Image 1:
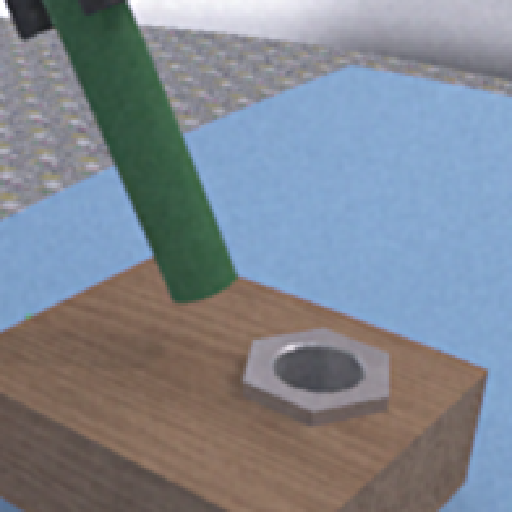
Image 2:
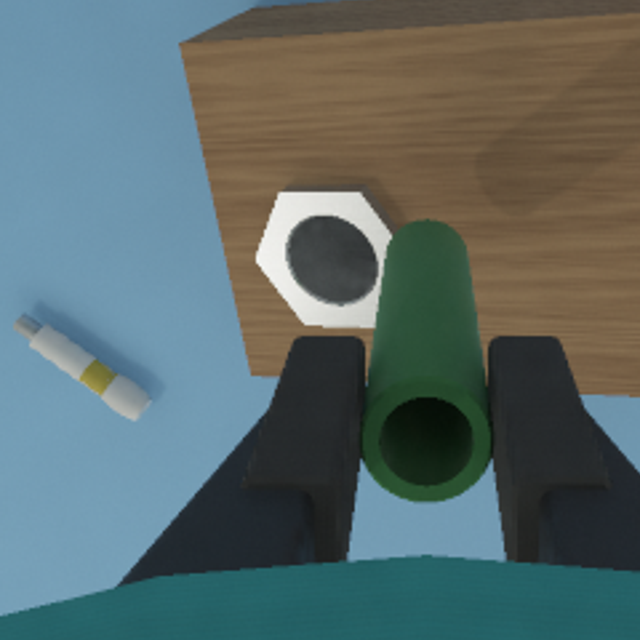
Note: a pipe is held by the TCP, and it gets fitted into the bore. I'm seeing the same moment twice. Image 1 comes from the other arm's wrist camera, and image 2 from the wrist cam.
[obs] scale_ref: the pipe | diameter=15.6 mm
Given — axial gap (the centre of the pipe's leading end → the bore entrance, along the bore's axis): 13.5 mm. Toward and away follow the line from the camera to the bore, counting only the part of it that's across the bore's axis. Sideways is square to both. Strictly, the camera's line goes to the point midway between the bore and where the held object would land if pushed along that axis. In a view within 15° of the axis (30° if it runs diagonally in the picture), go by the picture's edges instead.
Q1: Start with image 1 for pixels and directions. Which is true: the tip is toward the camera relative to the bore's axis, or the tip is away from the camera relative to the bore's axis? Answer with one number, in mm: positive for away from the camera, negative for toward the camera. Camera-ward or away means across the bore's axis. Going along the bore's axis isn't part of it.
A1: 9.8
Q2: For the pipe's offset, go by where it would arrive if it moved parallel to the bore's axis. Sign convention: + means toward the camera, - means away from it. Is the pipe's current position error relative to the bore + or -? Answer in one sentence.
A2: The error is -.
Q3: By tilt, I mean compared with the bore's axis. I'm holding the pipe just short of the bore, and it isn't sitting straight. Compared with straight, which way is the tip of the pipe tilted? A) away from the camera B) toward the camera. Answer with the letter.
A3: B
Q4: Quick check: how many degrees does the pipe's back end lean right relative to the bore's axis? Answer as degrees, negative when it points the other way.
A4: -21
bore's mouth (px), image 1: x=318, y=366
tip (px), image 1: x=204, y=286
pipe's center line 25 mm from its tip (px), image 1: x=162, y=184
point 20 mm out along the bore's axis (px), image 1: x=325, y=284
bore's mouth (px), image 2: x=331, y=260
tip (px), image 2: x=426, y=260
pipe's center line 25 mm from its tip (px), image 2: x=426, y=300
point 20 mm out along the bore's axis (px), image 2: x=290, y=305
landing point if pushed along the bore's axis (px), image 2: x=447, y=230
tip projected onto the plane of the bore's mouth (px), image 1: x=204, y=339
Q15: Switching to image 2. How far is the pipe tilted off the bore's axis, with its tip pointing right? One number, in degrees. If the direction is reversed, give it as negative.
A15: -8
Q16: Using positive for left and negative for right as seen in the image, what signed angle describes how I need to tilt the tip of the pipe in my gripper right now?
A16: -8°
